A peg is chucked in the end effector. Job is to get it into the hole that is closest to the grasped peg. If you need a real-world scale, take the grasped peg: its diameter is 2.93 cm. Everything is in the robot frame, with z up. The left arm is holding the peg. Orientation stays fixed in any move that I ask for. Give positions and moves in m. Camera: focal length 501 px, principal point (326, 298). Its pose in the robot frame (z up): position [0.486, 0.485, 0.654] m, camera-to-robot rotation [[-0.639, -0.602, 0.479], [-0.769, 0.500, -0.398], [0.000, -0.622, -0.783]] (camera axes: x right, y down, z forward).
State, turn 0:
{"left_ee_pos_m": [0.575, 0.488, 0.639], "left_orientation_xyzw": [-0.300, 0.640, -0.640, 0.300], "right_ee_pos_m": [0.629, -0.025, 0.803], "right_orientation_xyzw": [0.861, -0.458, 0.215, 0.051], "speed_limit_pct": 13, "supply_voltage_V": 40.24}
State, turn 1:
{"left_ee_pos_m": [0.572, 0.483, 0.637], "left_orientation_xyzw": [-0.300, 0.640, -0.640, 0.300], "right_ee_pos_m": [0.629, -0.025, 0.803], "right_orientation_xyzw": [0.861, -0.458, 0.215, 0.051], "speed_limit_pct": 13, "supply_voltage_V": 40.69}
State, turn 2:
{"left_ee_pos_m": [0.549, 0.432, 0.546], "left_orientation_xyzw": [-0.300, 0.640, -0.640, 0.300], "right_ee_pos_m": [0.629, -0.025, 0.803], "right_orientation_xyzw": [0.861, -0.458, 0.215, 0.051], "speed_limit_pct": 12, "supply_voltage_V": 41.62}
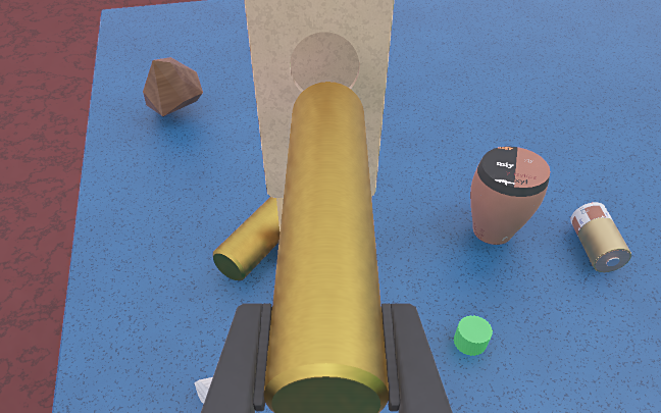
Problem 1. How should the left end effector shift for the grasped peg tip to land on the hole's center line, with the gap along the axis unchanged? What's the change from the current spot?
[0.001, 0.001, 0.008]
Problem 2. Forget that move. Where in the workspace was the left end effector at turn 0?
[0.575, 0.488, 0.639]
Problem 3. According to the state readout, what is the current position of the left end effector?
[0.549, 0.432, 0.546]
